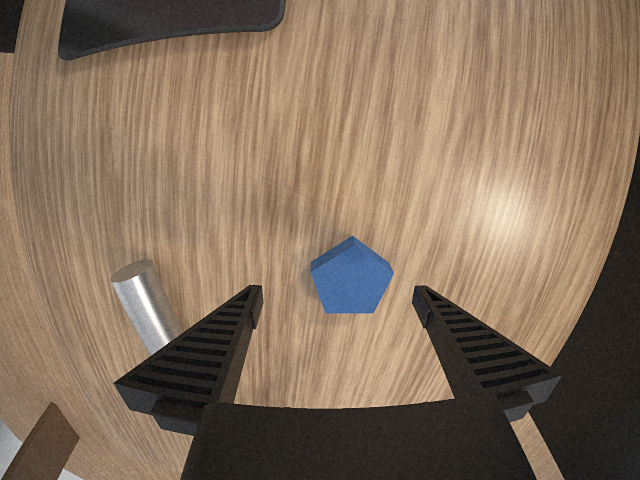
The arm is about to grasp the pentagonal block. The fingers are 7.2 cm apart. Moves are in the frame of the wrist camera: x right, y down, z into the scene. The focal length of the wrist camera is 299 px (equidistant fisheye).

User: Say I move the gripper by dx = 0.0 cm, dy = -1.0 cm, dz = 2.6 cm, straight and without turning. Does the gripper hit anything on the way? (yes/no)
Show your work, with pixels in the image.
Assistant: Path of the gripper's tip: [339, 295] to [336, 267]
Height above the table: 4.3 cm to 1.5 cm
Nothing is in the way.
Answer: no

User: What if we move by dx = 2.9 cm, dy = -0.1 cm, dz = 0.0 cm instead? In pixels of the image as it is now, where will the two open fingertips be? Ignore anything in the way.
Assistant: [324, 293] and [465, 290]
